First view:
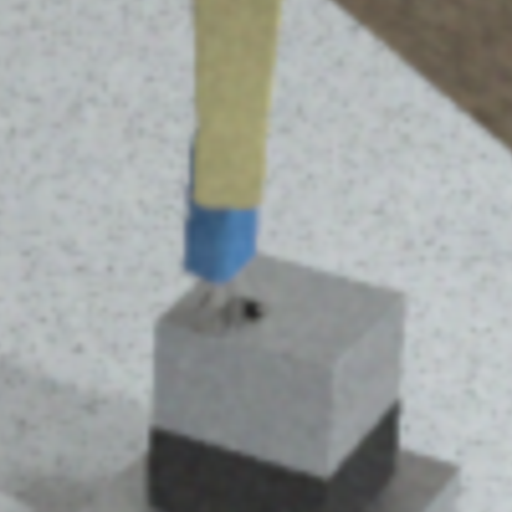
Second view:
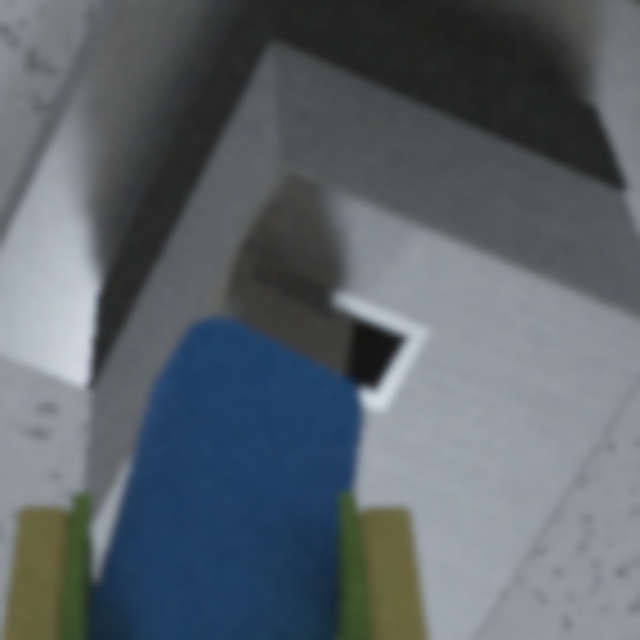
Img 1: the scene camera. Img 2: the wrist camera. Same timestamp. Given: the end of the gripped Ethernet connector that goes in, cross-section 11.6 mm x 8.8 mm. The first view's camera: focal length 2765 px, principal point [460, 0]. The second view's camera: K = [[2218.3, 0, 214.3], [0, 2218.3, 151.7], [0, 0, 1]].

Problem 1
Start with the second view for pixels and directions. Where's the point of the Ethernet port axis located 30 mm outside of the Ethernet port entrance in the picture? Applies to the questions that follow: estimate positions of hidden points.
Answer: [354, 539]
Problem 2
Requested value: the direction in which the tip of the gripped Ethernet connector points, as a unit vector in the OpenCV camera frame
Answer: [0.13, -0.45, 0.89]
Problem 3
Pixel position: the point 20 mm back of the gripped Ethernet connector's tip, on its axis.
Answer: [251, 431]
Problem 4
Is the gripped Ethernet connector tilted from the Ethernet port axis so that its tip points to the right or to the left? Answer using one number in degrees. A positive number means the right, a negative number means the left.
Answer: 8
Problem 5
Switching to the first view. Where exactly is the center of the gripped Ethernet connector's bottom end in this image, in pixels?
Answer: [215, 316]
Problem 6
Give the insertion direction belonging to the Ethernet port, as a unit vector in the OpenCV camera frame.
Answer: [-0.07, 0.92, 0.39]
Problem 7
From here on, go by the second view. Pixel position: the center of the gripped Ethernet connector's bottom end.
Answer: [278, 303]
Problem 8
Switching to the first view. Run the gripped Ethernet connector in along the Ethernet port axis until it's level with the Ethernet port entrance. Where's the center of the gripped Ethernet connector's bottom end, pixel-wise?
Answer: [214, 321]
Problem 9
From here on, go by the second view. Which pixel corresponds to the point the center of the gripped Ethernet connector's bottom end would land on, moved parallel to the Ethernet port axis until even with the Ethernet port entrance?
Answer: [278, 296]
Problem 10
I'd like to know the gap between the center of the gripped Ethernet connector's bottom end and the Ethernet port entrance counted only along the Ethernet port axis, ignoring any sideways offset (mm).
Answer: 1
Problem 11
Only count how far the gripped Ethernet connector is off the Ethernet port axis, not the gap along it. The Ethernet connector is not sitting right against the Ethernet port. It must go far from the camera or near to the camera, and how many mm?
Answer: Far from the camera, by 5 mm.
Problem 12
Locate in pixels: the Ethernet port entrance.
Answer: [334, 341]
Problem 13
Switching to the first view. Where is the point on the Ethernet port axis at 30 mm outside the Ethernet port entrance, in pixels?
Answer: [242, 190]
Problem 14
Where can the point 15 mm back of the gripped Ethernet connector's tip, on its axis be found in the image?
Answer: [219, 261]
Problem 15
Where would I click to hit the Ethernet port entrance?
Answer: [236, 310]
